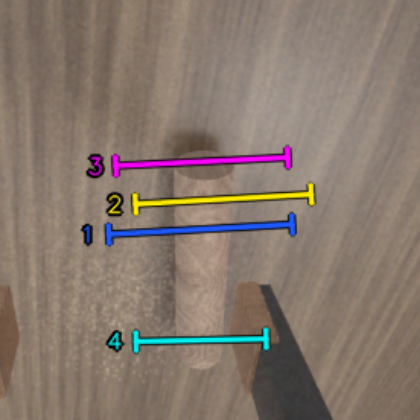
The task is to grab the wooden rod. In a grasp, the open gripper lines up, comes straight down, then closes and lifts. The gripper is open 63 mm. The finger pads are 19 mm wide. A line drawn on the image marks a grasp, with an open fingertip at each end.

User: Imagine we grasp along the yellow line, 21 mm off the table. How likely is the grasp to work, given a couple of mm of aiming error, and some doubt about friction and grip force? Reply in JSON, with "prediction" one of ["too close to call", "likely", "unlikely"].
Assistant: {"prediction": "unlikely"}
